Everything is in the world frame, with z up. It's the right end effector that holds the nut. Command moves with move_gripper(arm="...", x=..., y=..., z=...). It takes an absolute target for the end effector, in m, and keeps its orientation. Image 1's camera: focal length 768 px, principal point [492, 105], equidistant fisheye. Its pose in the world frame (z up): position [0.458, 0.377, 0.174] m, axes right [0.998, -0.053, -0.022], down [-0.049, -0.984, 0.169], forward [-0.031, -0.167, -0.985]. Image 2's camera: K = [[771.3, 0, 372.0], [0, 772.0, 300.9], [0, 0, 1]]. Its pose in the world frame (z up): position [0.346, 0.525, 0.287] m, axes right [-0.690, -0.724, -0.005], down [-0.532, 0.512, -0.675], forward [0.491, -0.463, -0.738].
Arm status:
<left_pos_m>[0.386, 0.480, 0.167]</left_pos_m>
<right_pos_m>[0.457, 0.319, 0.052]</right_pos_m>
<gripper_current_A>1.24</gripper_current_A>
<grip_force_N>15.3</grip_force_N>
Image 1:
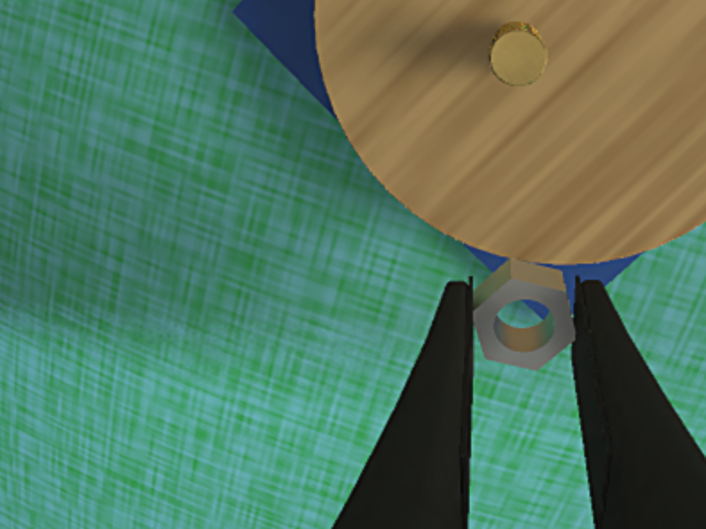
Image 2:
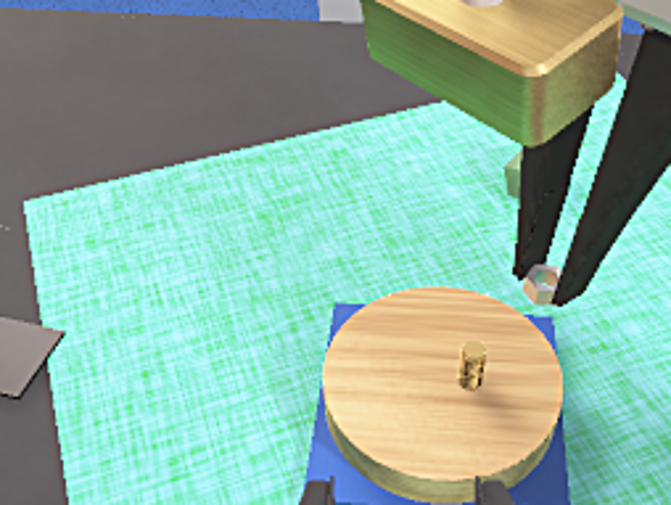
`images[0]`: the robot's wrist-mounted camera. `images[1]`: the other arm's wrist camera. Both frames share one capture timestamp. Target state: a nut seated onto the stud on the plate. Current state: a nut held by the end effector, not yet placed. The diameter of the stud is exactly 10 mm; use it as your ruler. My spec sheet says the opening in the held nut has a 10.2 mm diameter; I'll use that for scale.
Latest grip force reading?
15.3 N
